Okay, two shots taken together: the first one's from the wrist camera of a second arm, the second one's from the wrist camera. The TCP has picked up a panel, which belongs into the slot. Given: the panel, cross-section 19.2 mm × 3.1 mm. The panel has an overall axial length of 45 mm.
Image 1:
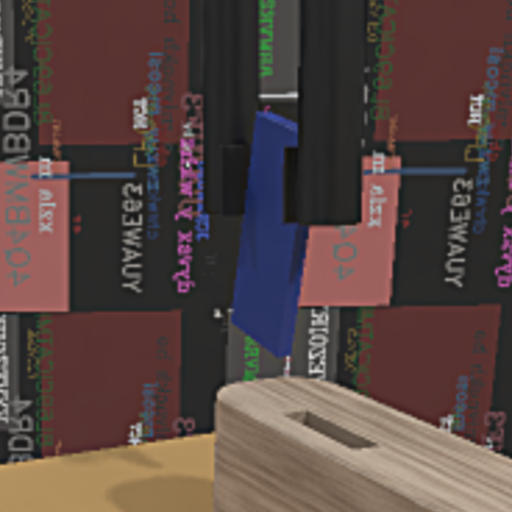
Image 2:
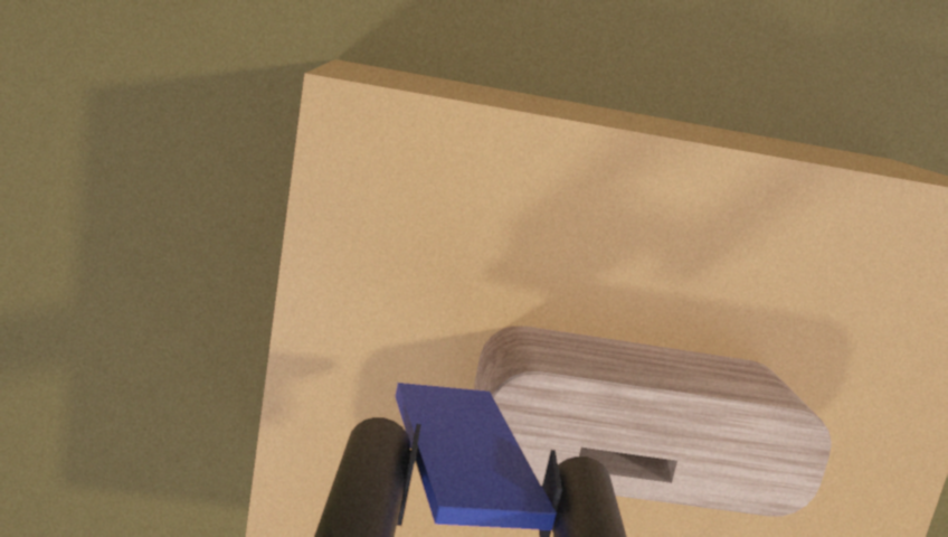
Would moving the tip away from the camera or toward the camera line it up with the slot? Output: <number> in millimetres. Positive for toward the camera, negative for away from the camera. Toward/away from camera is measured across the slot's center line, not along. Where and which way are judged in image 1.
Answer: 42.1

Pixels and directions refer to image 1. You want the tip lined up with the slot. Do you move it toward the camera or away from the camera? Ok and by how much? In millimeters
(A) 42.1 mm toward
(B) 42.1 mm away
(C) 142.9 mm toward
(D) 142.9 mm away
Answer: A

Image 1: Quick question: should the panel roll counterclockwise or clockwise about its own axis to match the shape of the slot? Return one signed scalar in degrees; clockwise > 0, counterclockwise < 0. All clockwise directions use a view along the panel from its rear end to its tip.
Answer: -1

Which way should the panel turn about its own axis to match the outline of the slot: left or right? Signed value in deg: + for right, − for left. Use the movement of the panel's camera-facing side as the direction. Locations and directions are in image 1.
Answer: 1

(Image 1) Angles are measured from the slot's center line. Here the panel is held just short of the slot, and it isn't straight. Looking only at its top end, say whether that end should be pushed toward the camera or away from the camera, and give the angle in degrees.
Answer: Away from the camera, 8°

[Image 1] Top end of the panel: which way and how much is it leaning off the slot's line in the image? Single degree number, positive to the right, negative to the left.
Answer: 5°

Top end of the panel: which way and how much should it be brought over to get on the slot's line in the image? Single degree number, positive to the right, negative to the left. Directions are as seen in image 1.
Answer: -5°
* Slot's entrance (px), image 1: (329, 429)
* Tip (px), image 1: (259, 339)
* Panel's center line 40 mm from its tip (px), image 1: (285, 149)
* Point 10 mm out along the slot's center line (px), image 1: (332, 374)
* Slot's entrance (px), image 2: (626, 465)
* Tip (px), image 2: (442, 393)
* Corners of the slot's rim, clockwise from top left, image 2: (580, 446), (677, 460), (671, 483), (575, 470)
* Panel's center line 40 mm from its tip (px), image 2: (489, 501)
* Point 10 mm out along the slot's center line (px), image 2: (637, 488)
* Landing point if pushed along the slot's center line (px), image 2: (442, 383)
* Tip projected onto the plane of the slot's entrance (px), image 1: (258, 362)
